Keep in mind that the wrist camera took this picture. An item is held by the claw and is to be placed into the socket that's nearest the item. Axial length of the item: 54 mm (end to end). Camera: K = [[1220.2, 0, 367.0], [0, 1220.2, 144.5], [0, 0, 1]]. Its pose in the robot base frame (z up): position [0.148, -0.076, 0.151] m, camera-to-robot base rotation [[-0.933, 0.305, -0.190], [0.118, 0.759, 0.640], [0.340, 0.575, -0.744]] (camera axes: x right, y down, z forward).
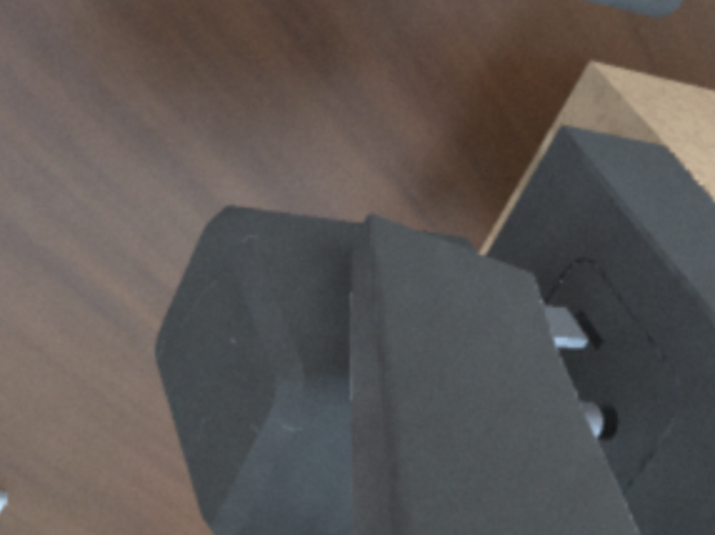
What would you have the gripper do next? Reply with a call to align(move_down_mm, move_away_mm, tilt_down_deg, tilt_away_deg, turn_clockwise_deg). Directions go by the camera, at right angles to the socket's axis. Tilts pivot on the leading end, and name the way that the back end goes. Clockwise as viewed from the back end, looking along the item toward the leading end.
align(0.0, 0.0, 0, 0, 0)
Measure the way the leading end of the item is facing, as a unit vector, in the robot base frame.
[-0.85, 0.53, 0.00]
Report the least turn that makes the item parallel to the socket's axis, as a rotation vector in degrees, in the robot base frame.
[0, 0, 0]
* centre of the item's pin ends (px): (572, 388)
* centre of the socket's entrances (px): (584, 389)
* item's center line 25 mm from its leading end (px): (418, 379)
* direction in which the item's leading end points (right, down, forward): [0.85, 0.15, 0.50]
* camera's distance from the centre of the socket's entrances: 17.2 cm
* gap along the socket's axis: 0.002 m
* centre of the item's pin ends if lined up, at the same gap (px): (571, 388)
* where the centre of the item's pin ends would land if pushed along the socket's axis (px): (584, 389)
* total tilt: 0 deg
